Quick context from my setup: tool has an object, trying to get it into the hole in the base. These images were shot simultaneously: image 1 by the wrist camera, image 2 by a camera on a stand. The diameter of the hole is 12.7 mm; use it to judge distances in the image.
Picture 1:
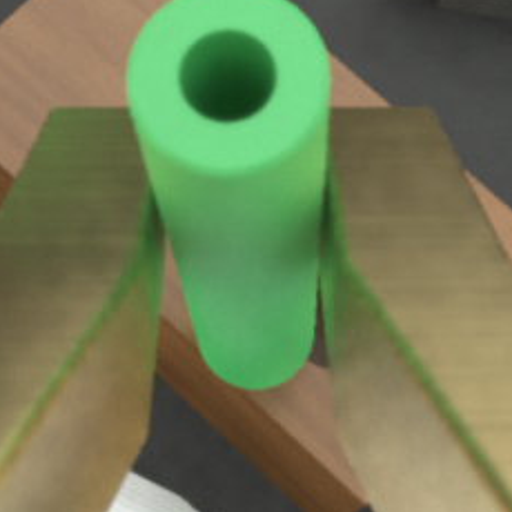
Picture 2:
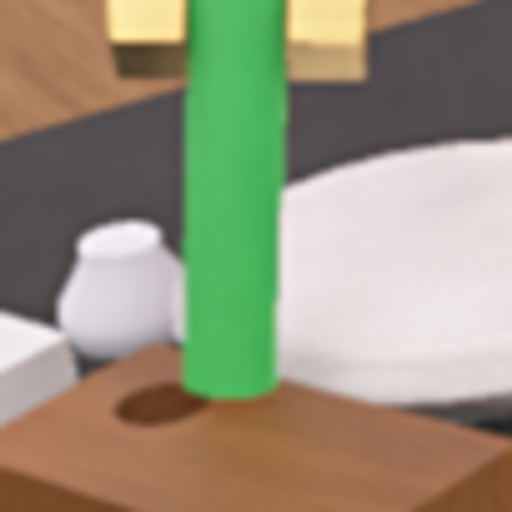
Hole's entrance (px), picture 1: [334, 310]
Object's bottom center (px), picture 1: [255, 329]
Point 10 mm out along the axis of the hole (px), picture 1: [353, 286]
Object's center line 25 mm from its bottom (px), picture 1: [249, 277]
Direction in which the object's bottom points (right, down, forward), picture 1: [0.03, 0.40, 0.92]
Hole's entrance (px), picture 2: [162, 404]
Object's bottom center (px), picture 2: [229, 379]
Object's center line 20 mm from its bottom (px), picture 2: [233, 234]
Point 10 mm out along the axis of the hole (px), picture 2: [150, 334]
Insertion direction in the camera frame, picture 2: [0.15, 0.91, 0.38]
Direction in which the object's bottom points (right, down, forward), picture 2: [-0.02, 0.94, 0.35]
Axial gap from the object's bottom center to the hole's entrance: 1.2 mm
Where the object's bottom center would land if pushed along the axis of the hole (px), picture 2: [231, 387]
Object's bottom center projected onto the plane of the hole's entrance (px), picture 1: [253, 332]

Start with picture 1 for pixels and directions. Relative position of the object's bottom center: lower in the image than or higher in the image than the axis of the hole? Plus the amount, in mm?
2.7 mm lower

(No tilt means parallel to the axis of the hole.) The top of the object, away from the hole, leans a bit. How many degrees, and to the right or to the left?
10° to the left

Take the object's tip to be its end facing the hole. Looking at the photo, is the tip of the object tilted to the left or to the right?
To the right.

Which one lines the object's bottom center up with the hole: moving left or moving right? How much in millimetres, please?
8.7 mm right

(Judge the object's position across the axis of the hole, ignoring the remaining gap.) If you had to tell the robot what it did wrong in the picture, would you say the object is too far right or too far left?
I'd say it's too far left.

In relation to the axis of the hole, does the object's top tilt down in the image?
Yes

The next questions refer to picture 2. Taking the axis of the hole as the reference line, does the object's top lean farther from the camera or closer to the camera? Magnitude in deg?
1 degree farther

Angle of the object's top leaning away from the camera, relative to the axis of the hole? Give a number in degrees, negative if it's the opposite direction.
1

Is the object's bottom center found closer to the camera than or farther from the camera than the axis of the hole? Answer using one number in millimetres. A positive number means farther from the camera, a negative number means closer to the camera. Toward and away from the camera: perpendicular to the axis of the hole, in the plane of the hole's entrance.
1.5

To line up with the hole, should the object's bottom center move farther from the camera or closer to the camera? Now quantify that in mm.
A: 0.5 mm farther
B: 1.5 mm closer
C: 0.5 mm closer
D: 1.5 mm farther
B
